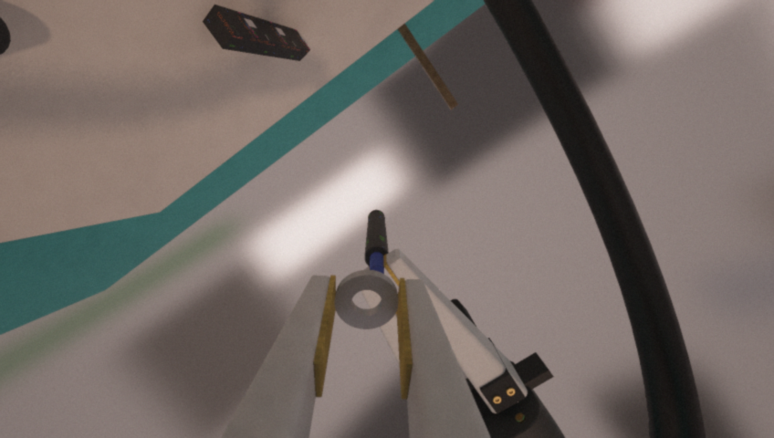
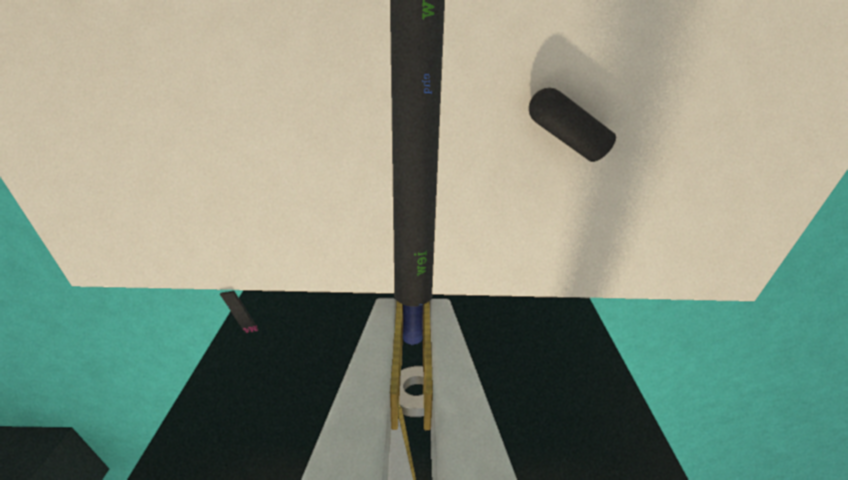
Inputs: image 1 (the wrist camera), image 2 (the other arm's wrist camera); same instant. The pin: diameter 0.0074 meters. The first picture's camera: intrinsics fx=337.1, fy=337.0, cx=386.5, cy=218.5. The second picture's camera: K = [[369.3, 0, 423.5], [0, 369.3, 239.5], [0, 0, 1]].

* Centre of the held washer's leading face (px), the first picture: (366, 296)
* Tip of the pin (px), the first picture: (376, 272)
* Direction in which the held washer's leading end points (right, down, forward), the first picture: [-0.05, -0.36, 0.93]
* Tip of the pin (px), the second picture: (412, 339)
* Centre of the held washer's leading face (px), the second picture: (416, 385)
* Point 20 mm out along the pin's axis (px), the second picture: (412, 376)
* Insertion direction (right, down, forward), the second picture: [0.02, -0.89, -0.46]
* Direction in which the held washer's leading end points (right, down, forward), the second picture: [-0.03, -0.93, -0.36]
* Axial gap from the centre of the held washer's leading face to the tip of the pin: 30.1 mm
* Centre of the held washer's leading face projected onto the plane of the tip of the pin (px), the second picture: (417, 331)
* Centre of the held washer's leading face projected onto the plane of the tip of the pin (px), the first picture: (368, 267)
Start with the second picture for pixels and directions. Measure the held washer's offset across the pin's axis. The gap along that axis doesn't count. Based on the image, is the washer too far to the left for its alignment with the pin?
No
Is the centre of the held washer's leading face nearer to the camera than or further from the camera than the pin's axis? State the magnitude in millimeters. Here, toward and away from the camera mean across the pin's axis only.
Further, 4.4 mm
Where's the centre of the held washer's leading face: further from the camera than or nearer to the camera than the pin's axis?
Further
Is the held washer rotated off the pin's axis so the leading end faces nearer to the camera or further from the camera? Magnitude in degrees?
Further, 6°
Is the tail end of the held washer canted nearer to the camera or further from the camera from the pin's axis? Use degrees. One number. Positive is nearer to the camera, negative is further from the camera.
6
